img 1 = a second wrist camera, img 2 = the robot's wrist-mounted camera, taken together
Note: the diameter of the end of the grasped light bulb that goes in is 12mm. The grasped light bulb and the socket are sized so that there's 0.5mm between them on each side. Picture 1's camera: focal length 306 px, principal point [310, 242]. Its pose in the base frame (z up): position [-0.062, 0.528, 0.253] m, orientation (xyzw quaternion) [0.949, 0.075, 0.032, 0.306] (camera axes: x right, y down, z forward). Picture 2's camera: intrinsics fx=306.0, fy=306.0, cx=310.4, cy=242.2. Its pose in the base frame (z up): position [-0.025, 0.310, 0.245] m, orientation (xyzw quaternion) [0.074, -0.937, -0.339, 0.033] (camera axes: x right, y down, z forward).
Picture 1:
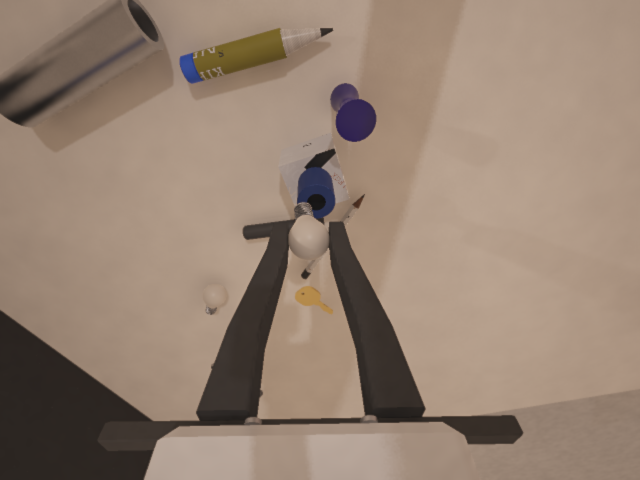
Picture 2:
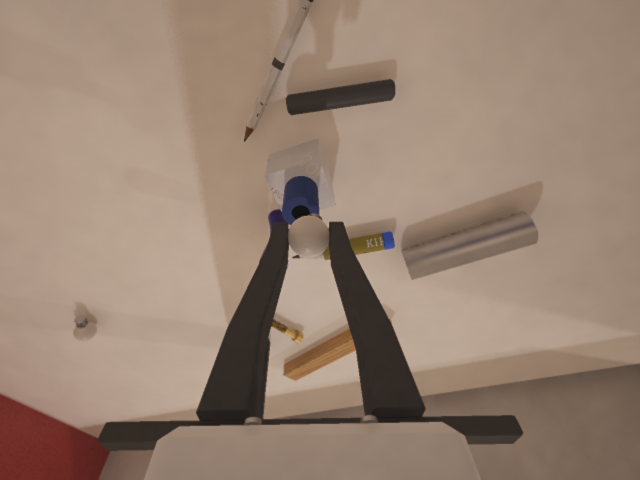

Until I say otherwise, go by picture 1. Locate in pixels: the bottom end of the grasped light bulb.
[302, 208]

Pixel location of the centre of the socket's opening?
[316, 202]

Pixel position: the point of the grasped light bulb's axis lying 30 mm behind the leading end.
[309, 243]

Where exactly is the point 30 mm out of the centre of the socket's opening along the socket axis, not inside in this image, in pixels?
[317, 226]

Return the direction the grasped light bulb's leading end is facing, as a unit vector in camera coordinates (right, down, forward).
[-0.16, -0.77, 0.62]

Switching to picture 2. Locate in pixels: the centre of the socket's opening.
[300, 212]

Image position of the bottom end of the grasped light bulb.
[314, 221]

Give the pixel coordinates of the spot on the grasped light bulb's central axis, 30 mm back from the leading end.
[308, 238]

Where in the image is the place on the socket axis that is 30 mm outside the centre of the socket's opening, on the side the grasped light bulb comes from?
[300, 240]

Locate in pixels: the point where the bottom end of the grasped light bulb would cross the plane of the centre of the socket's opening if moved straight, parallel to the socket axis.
[314, 213]

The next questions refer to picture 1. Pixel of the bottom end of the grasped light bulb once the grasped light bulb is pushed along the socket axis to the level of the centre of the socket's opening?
[302, 201]

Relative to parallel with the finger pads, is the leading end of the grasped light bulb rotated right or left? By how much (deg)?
Left, 8.2 degrees

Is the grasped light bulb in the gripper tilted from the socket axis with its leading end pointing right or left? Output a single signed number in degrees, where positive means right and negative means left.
-7.9

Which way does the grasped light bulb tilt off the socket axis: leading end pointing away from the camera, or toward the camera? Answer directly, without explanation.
Toward

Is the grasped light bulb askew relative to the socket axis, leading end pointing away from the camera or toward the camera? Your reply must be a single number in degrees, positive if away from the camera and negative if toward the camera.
-15.7

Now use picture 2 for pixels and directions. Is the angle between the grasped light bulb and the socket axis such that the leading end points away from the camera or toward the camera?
Away

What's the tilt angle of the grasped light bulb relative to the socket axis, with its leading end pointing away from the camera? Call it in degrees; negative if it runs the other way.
15.5

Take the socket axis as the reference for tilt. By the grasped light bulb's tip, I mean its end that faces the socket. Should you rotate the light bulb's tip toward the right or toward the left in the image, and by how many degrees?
Toward the left, 8.3°

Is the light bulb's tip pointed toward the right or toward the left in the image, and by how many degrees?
Toward the right, 8.3°
